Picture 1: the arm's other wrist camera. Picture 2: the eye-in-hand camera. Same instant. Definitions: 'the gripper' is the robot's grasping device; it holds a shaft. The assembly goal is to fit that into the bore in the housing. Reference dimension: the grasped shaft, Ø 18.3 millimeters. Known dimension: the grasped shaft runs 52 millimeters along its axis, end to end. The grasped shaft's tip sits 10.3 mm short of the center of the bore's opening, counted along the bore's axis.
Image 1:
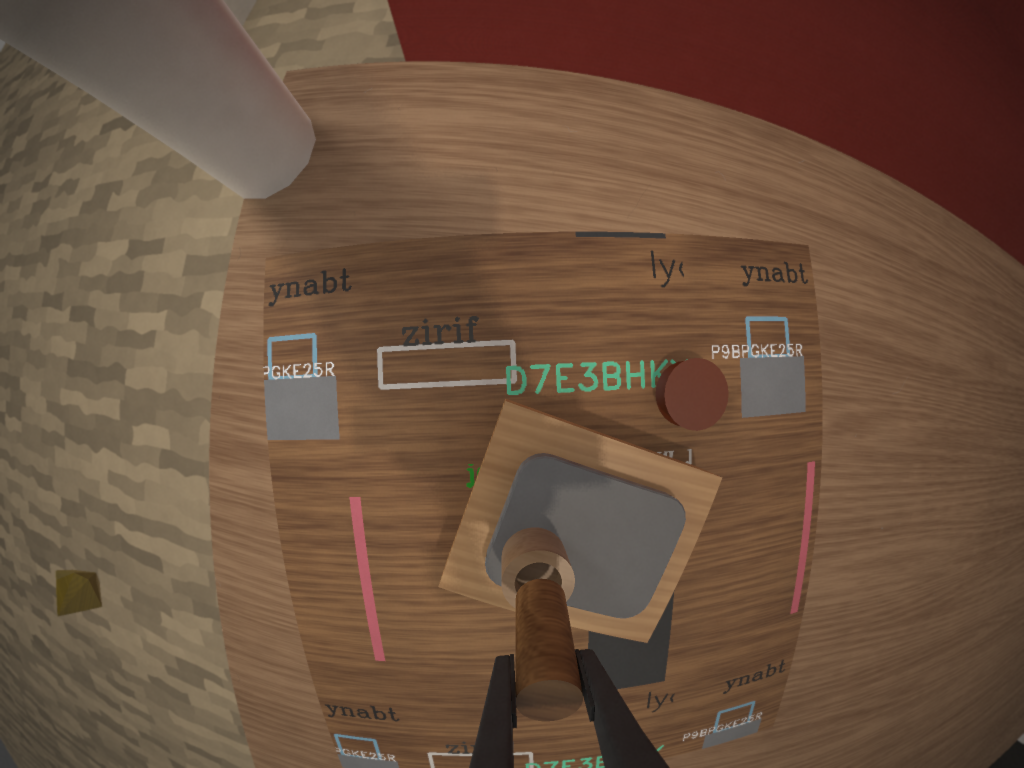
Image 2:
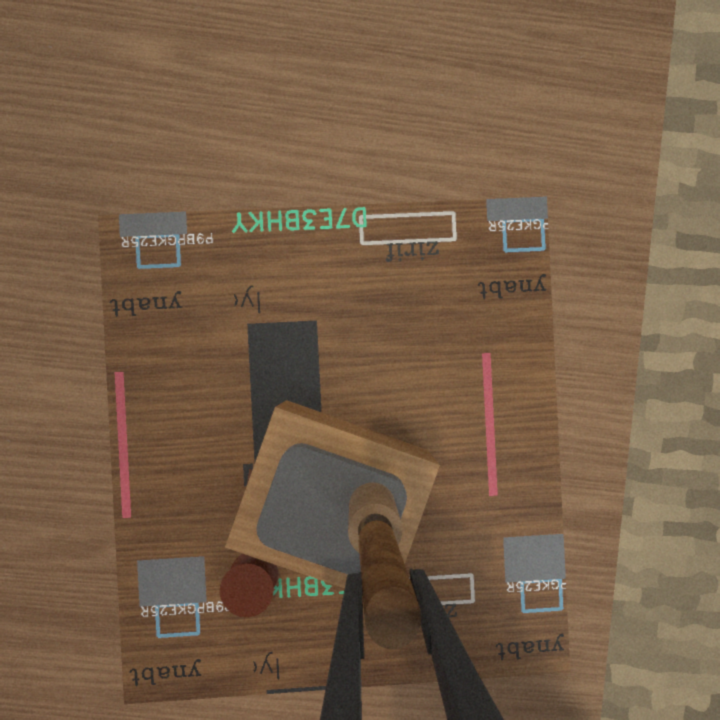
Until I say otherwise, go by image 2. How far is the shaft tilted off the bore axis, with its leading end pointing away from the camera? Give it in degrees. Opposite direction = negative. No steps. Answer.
7
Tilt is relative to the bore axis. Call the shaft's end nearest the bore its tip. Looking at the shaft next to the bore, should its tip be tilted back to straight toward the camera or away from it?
Its tip should be tilted back toward the camera.
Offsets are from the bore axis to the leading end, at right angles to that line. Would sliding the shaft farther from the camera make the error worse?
No
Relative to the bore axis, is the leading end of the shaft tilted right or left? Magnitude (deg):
Left, 2°
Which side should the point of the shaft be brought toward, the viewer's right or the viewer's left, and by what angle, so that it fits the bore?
The viewer's right, 2°
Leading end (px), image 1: (540, 598)
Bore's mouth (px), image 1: (538, 583)
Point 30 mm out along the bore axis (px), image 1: (545, 622)
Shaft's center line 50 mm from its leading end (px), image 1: (548, 696)
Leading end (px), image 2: (376, 540)
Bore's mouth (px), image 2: (375, 531)
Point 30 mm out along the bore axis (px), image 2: (380, 571)
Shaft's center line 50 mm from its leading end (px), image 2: (392, 613)
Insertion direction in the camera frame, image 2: [-0.02, 0.00, 1.00]
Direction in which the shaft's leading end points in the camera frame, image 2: [-0.05, 0.12, 0.99]
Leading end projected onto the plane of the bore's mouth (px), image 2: (375, 528)
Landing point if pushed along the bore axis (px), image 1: (538, 586)
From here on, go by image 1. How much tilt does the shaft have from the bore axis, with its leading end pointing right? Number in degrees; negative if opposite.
3
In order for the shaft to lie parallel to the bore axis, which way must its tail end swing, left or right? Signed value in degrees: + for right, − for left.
3
